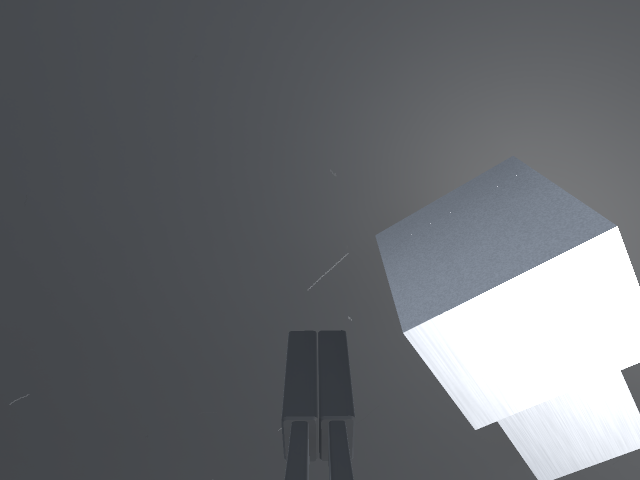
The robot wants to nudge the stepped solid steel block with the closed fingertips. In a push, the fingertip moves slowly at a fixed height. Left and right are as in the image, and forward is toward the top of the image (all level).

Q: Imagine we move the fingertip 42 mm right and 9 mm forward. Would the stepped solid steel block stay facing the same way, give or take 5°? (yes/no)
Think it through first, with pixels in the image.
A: The push goes from (317, 350) to (468, 324).
In the image, it goes mostly right.
The center of mass is at (519, 329). Projected to the push's height, it's at (544, 366).
The push's line passes above the center of mass.
Pushing right, above the center of mass, turns it clockwise.
Answer: no

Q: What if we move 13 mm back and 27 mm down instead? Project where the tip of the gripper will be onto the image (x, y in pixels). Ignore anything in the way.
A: (317, 324)

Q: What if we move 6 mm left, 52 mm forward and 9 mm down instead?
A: (291, 168)

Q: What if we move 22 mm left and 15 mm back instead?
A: (245, 389)
